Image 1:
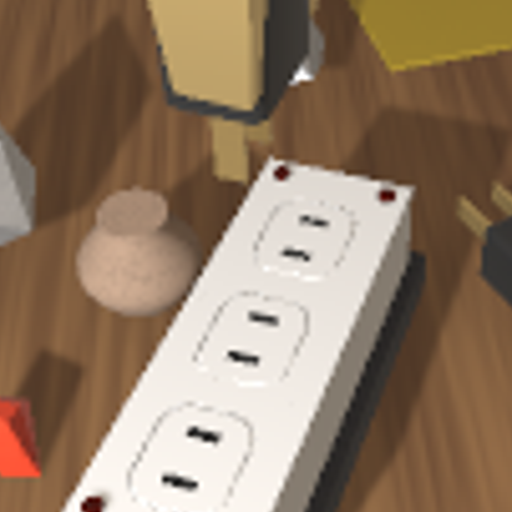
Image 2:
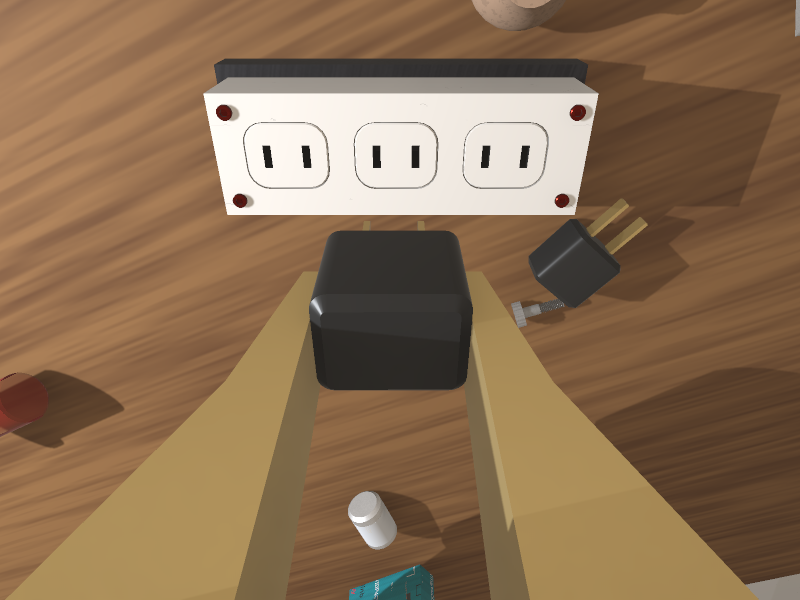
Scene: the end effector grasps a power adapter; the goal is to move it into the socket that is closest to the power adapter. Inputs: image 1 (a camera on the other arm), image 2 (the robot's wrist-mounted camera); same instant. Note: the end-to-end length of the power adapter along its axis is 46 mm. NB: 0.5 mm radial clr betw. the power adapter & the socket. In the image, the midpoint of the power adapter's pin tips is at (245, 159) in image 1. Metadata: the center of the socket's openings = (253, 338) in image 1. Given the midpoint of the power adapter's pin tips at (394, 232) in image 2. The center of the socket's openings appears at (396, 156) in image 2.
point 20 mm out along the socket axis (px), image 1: (248, 278)
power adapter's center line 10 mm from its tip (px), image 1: (242, 119)
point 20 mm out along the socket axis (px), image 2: (395, 177)
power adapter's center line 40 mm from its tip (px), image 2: (391, 331)
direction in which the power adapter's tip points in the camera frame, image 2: [0.00, -0.55, 0.84]
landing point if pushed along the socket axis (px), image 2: (396, 160)
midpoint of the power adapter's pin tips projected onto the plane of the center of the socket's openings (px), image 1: (258, 339)

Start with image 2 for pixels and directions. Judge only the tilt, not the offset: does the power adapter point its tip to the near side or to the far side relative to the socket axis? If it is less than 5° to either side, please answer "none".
none

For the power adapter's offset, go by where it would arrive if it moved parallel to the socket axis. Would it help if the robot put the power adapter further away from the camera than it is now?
No

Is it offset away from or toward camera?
Away

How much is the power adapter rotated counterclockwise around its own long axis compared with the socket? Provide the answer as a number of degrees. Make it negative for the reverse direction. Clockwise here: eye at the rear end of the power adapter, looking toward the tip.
0.0

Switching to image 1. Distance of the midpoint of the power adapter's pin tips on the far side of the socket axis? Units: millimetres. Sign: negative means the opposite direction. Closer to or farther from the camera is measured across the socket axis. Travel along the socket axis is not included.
-1
